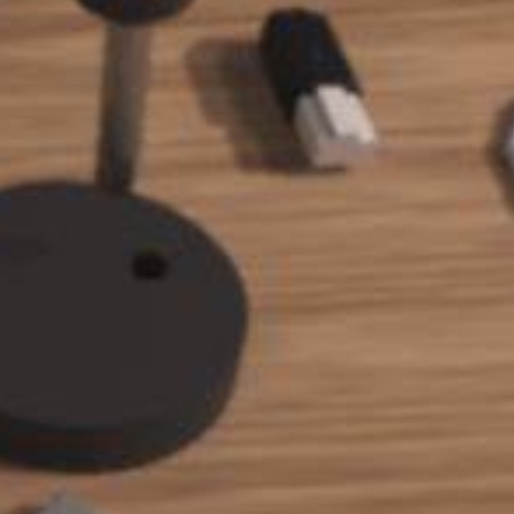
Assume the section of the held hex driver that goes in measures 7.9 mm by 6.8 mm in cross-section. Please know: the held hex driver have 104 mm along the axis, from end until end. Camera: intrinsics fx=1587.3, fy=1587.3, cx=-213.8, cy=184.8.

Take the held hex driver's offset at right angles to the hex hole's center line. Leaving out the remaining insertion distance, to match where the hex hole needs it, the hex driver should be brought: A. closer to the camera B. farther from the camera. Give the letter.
A
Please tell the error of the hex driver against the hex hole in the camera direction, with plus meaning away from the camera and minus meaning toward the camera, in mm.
+4.1 mm
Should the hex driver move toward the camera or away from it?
toward
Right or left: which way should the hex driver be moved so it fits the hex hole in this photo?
right
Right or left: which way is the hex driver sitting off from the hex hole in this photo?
left
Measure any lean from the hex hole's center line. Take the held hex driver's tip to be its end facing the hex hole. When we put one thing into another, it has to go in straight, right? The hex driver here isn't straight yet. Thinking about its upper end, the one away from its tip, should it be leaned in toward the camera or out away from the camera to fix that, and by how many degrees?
Out away from the camera, 5 degrees.
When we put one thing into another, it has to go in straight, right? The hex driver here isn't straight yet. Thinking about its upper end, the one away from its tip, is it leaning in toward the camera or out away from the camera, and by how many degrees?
In toward the camera, 5 degrees.
